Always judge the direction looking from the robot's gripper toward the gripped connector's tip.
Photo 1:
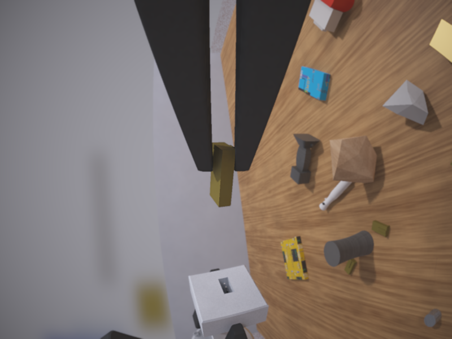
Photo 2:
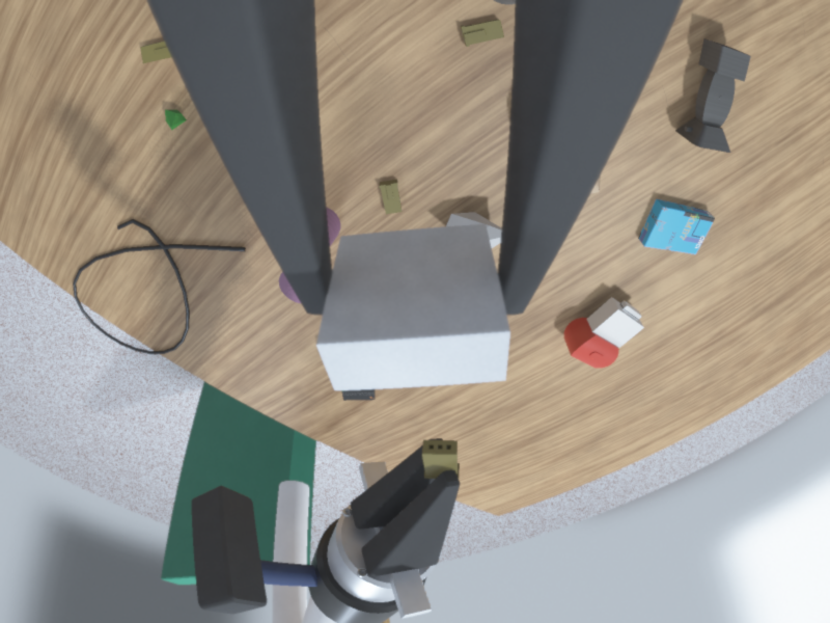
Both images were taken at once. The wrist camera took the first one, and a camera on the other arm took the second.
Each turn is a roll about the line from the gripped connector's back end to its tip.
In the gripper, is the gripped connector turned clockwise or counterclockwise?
counterclockwise

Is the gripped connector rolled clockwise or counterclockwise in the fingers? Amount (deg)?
counterclockwise, 21°

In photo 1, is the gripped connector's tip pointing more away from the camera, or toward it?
away
